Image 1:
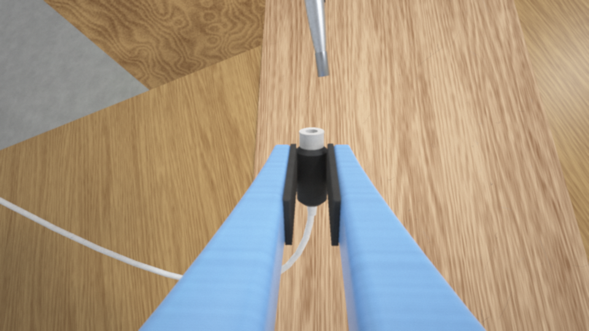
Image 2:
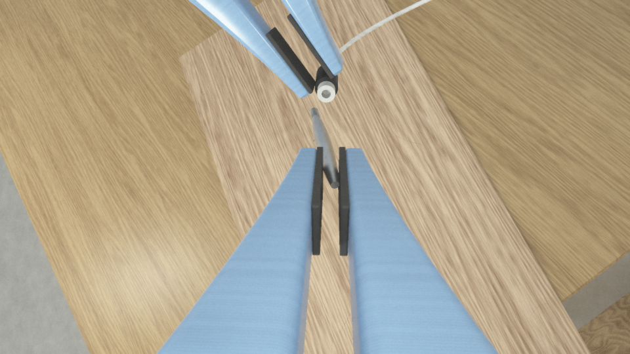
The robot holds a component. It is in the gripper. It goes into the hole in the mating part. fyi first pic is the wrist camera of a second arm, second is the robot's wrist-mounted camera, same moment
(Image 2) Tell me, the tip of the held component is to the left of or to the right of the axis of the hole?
left
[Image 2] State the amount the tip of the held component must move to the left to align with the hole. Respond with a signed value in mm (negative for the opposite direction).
-5.2
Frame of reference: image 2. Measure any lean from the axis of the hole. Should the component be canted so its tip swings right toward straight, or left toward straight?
Right
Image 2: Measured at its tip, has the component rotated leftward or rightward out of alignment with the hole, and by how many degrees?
Leftward, 10°
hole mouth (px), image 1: [311, 131]
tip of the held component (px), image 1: [323, 76]
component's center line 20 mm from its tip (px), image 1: [315, 12]
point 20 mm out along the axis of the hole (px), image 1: [311, 75]
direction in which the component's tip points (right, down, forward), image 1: [0.16, 0.95, 0.28]
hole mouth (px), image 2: [326, 94]
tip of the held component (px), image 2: [314, 111]
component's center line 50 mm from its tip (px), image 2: [332, 175]
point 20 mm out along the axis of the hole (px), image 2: [325, 111]
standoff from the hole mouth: 20.2 mm
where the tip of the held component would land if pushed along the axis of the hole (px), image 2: [315, 94]
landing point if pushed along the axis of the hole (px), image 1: [323, 133]
